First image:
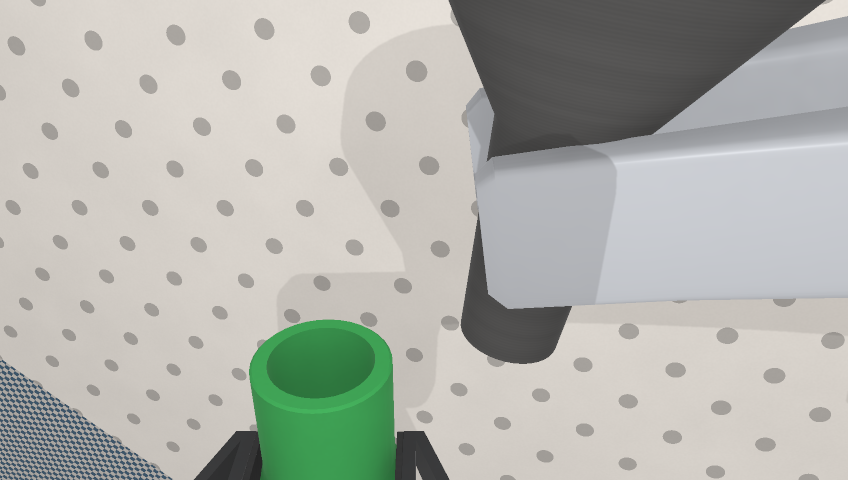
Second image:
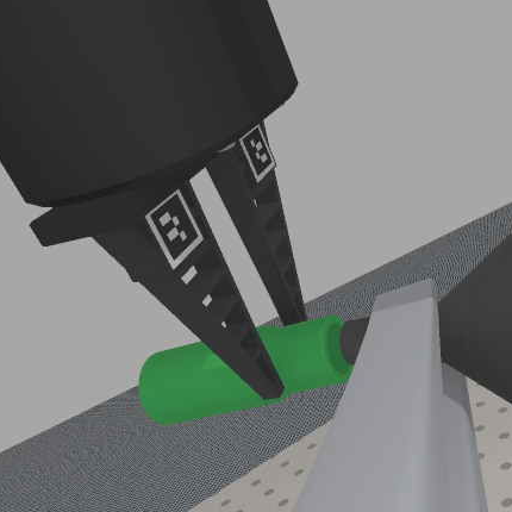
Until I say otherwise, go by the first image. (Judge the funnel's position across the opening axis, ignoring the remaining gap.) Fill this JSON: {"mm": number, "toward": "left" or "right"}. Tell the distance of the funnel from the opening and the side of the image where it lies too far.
{"mm": 24, "toward": "right"}

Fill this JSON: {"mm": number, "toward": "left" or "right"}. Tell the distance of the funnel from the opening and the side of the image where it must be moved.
{"mm": 24, "toward": "left"}

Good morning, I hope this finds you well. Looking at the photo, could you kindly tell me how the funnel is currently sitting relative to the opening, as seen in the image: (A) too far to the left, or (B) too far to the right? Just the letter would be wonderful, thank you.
B

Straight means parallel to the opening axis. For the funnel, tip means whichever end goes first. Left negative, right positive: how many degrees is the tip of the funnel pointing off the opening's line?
-9°

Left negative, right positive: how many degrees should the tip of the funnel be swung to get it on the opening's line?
9°

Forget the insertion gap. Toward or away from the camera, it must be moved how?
Away from the camera

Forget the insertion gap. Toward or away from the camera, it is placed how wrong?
Too much toward the camera

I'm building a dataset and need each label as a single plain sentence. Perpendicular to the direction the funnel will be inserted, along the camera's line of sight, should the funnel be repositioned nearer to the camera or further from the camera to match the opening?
It should be repositioned further from the camera.
